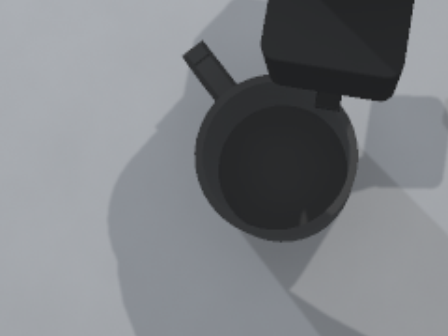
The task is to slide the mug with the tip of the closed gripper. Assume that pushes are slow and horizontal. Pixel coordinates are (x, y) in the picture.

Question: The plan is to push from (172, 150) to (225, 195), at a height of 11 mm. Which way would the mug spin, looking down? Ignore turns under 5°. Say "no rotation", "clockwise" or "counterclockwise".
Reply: counterclockwise
